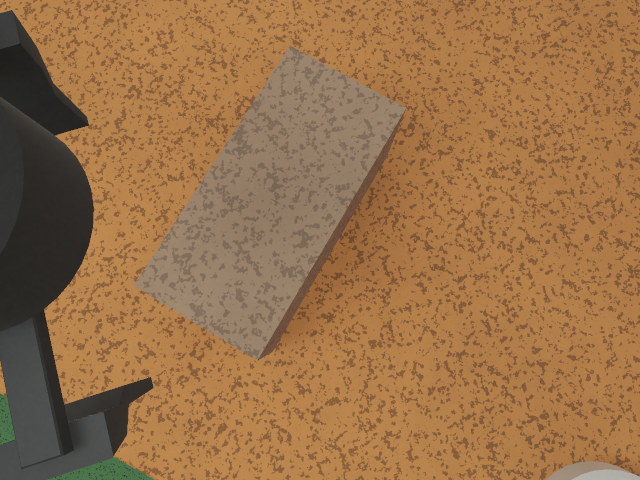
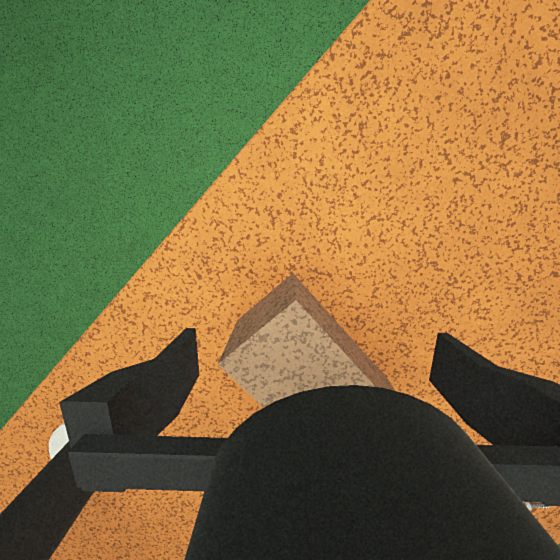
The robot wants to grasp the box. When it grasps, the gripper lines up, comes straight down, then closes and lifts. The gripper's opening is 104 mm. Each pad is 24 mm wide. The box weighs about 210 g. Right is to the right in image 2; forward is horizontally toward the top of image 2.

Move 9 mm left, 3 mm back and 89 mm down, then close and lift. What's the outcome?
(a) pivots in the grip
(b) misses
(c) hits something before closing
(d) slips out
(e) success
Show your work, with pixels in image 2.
Open fingertips: (225, 295) and (357, 297)
Their height above the table: 44 mm
Way in: clear.
The fingers overlap it by 33 mm from their tips.
They meet a corner or a slope.
That's too steep for friction to hold.
Answer: d

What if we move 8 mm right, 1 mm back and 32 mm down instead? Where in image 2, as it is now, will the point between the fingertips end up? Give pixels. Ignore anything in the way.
(322, 325)

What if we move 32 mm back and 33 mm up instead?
(319, 487)
